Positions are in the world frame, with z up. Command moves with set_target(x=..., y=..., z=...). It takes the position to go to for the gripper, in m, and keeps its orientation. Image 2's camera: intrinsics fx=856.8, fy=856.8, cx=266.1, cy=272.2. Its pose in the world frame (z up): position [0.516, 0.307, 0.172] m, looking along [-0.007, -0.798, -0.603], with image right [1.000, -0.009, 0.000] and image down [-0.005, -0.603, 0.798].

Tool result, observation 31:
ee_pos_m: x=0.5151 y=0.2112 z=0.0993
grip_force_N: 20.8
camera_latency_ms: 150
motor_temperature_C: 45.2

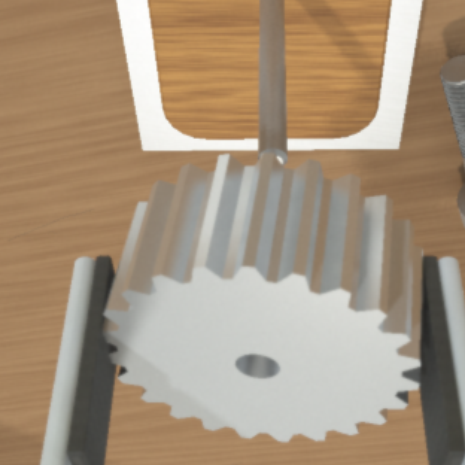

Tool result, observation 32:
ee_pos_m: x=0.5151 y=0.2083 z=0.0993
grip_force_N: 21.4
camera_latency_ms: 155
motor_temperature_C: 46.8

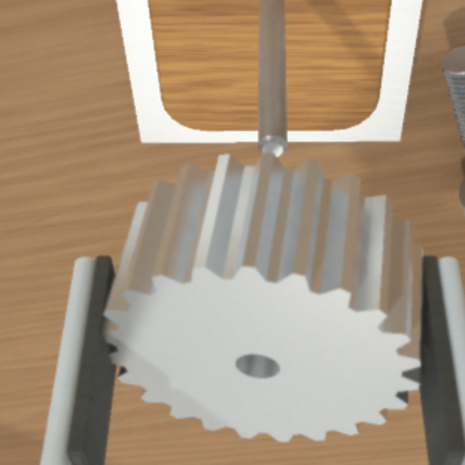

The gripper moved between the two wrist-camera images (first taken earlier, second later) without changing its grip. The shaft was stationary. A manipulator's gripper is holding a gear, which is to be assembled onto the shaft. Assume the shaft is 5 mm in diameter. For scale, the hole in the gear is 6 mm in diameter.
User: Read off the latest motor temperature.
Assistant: 46.8 C

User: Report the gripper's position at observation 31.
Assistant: x=0.5151 y=0.2112 z=0.0993

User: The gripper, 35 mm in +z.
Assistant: set_target(x=0.5151, y=0.2083, z=0.1343)
